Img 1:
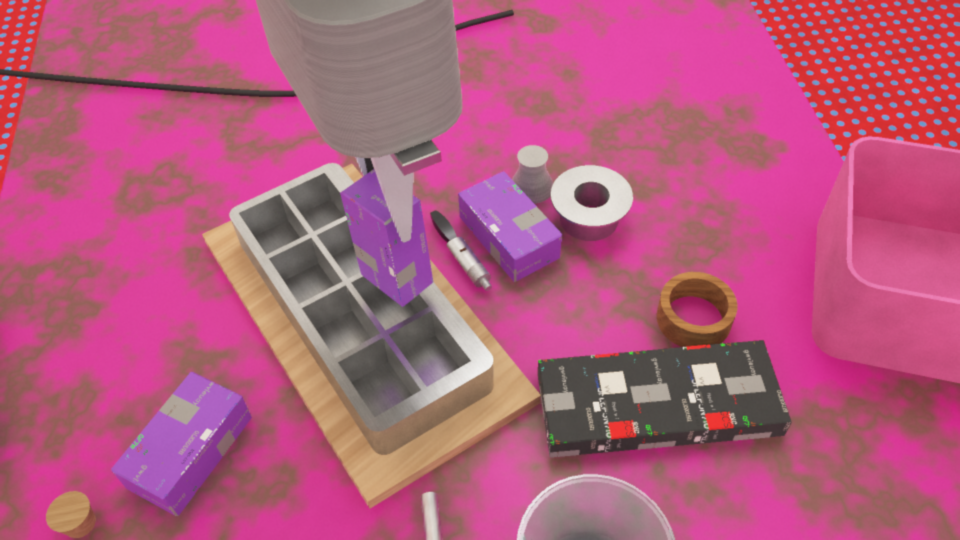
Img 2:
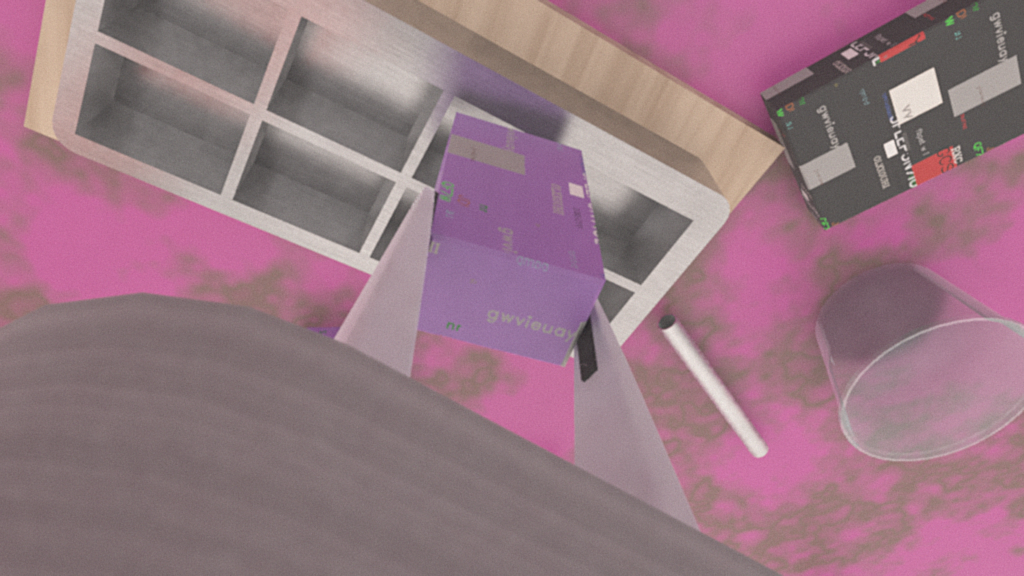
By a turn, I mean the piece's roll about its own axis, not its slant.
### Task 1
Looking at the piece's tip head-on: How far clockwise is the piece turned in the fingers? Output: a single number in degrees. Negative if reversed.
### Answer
19
